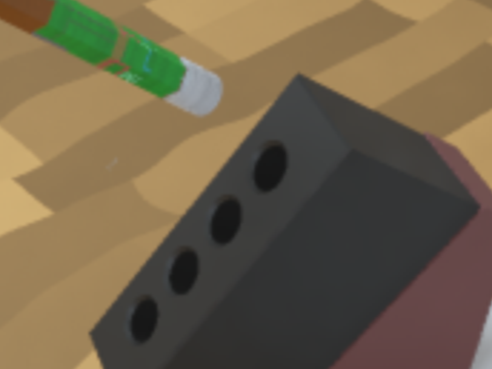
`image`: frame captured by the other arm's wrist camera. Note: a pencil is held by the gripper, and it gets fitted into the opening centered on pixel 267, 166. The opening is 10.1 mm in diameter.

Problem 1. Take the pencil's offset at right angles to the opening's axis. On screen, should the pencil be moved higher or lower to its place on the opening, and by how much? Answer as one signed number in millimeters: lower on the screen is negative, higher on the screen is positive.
-8.6 mm
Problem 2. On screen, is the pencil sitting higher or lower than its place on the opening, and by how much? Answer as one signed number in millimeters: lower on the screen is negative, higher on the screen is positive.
+8.6 mm
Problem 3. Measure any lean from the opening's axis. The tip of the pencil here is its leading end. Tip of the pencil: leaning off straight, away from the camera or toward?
Away
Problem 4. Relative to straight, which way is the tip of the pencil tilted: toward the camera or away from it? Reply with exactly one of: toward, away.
away
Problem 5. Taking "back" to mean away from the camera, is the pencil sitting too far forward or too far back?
too far back
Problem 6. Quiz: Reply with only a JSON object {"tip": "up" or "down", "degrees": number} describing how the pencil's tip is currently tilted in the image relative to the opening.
{"tip": "down", "degrees": 2}
